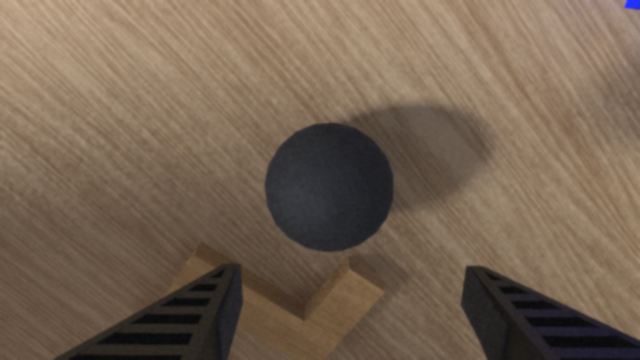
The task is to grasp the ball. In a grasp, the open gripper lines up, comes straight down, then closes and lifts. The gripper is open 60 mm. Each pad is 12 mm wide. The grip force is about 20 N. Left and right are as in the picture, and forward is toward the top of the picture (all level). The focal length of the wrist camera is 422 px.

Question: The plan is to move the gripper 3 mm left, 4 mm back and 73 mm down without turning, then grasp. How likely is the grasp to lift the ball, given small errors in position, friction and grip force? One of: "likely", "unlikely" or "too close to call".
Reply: too close to call

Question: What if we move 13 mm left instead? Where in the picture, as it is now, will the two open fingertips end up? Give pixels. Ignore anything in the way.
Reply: (194, 283) and (415, 285)
